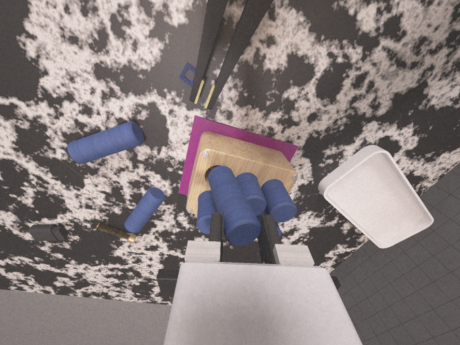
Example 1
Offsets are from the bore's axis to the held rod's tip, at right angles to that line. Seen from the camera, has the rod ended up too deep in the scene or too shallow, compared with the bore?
Too shallow
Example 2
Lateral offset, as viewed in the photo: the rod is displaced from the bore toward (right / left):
Right
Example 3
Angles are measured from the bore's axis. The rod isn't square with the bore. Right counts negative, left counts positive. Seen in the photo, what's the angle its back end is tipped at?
-8.9°
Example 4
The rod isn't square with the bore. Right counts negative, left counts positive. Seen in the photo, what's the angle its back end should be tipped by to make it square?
8.9°
